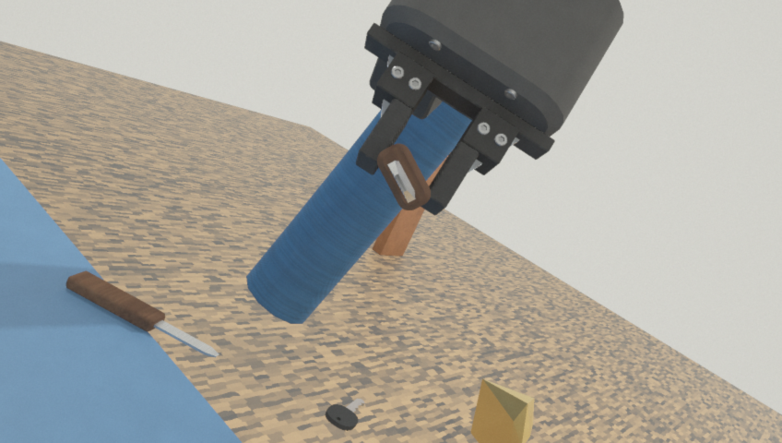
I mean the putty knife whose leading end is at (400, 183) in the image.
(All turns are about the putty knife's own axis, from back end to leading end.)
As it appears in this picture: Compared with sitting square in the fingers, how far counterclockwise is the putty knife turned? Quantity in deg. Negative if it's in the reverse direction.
-29

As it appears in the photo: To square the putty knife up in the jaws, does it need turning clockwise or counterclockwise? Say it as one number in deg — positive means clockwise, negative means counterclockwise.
-29
